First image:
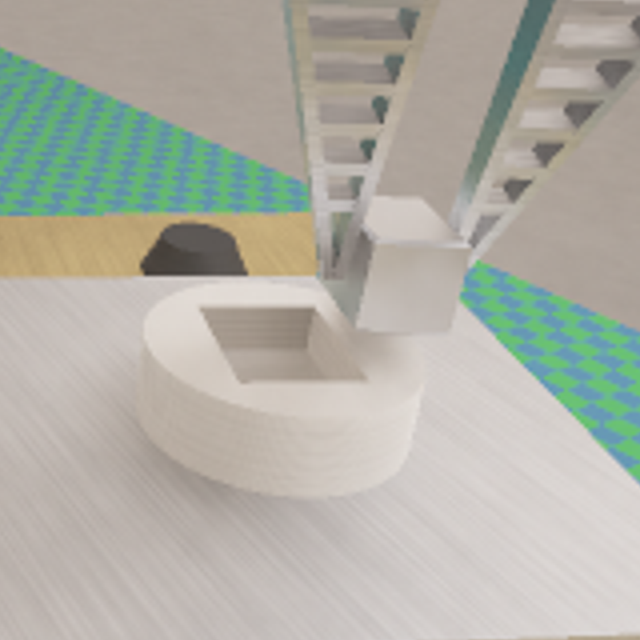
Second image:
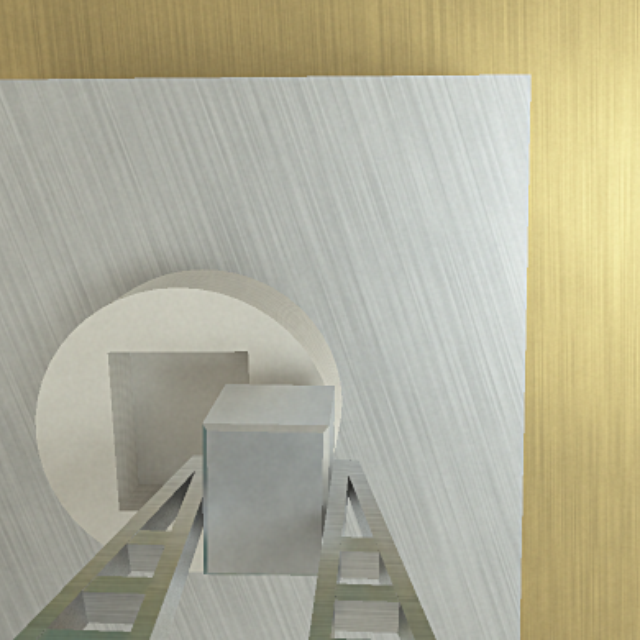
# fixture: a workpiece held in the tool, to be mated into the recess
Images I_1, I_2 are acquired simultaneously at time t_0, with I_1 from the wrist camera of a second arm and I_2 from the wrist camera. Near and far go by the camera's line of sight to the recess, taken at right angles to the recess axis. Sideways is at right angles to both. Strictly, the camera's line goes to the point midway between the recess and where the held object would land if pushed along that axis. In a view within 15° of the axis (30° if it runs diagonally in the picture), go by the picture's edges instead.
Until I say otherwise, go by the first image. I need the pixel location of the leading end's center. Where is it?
(378, 308)
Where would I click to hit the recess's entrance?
(279, 342)
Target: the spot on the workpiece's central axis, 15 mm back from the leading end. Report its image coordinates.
(394, 244)
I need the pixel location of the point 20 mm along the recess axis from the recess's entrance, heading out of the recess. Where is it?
(293, 259)
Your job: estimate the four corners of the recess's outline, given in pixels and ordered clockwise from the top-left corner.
(197, 306), (314, 306), (369, 381), (239, 383)
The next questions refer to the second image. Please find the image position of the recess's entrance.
(182, 432)
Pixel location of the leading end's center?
(280, 449)
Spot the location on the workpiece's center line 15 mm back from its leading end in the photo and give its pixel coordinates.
(270, 485)
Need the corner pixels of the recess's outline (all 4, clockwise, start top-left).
(107, 352), (248, 351), (254, 510), (119, 510)
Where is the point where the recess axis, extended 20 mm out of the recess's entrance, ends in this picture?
(149, 478)
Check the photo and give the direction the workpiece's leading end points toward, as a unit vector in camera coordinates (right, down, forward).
[-0.03, -0.14, 0.99]
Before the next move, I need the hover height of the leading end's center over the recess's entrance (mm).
8.3
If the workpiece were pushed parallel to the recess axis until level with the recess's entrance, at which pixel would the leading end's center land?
(286, 432)
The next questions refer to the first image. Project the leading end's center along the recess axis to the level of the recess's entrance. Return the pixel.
(371, 341)
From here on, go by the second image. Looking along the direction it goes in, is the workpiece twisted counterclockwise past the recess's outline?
No.
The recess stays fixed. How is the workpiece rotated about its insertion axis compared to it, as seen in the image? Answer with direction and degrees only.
clockwise 2 degrees
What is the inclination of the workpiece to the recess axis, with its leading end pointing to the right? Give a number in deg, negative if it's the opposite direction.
-1
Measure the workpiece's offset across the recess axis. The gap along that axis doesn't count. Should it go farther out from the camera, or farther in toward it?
Farther out from the camera, 10.2 mm.
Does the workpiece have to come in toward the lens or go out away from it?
out
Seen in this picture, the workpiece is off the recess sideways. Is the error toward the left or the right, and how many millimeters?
Toward the right, 18.5 mm
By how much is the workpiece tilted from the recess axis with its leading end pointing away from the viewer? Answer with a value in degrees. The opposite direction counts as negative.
+2
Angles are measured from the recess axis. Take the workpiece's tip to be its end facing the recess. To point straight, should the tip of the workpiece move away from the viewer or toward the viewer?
toward
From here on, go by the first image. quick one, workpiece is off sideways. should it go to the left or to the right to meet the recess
to the left
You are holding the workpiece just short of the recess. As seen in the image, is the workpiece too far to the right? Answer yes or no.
Yes
